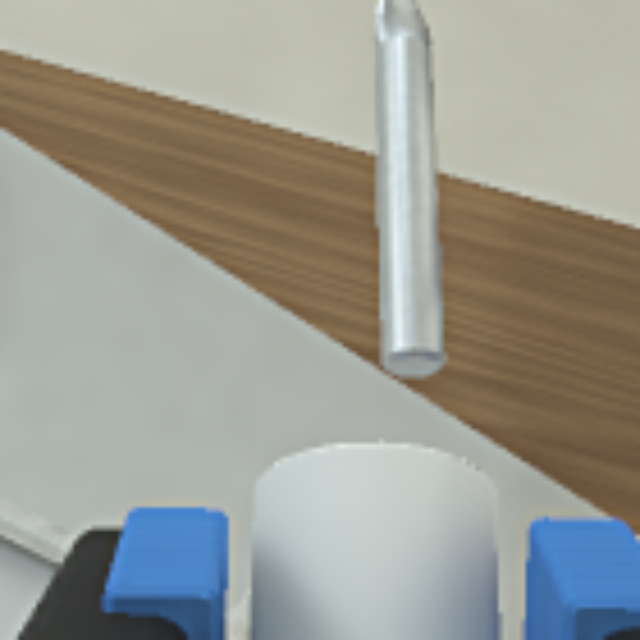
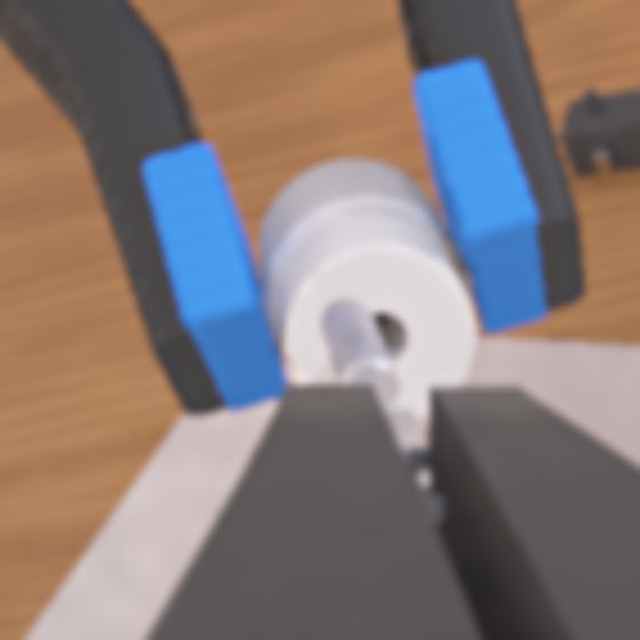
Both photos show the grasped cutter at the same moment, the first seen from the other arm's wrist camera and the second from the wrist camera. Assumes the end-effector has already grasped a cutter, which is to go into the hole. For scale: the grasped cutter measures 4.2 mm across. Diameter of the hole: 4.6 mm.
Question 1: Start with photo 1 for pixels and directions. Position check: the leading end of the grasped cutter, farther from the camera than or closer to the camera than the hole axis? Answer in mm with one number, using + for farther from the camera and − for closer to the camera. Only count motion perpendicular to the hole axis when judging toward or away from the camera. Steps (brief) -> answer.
Photo 1: leading end at (413, 367), hole at (373, 489)
Photo 2: leading end at (345, 322), hole at (381, 338)
Let g be the gap along the axis, d the offset away from photo 1's camera, and s the offset to the right in photo 1
s ≈ 2.7 mm
In photo 1 it looks 7.9 mm out along the axis: 0.92 g - 0.39 d = 7.9
In photo 2 it looks -2.1 mm out along the axis: 0.24 g + 0.97 d - 0.08 s = -2.1
Solving: g = 7.0 mm, d = -3.7 mm
=> -3.7
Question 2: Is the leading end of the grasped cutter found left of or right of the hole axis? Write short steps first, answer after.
Leading end at (413, 367), hole at (373, 489)
Gap along the axis ≈ 7.0 mm
Pushed straight in, it lands at (414, 466)
Its miss has a component of 41.0 px right
Scale that way ≈ 15.44 px/mm
Offset = 41.0 / 15.44 = 2.7 mm
=> right
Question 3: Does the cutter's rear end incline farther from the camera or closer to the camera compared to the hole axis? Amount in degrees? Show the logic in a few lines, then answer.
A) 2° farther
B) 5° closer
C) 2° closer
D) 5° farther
Leading end at (413, 367)
20 mm back along its center line: (404, 109)
If it were straight, that would be at (409, 114)
The difference has a component of 5.4 px closer to the camera
At about 7.79 px/mm, that's 5.4 / 7.79 = 0.7 mm
Its rear end leans asin(0.7 / 20) = 2° that way, so its leading end points farther from the camera
=> C
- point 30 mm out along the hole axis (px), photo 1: (372, 108)
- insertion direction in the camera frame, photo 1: [-0.02, 0.85, -0.52]
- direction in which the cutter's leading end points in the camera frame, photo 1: [0.00, 0.87, -0.49]
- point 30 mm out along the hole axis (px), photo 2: (413, 435)
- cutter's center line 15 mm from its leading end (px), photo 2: (359, 359)
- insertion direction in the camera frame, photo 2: [0.00, -0.15, 0.99]
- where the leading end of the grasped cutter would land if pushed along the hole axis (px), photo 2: (340, 303)
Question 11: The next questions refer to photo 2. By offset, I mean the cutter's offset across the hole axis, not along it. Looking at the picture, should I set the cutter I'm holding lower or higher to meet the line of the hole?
lower
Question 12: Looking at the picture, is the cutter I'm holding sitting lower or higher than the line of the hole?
higher
